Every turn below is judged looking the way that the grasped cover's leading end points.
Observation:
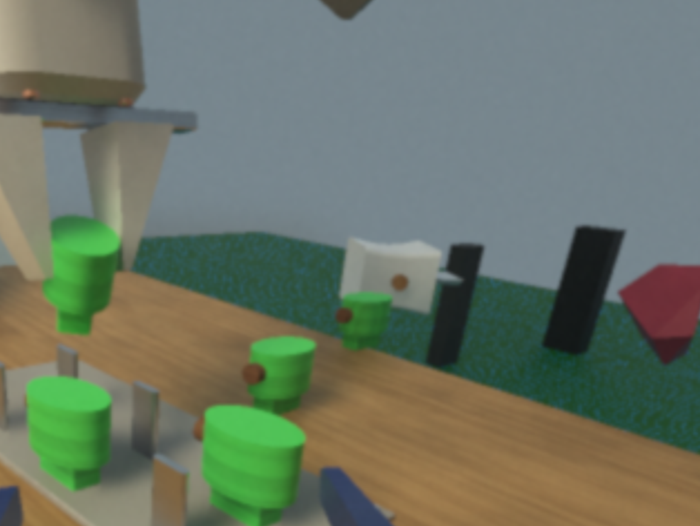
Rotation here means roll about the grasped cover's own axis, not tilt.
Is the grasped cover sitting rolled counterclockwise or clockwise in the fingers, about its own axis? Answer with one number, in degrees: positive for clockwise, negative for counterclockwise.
30
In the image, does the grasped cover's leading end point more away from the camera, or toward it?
Away
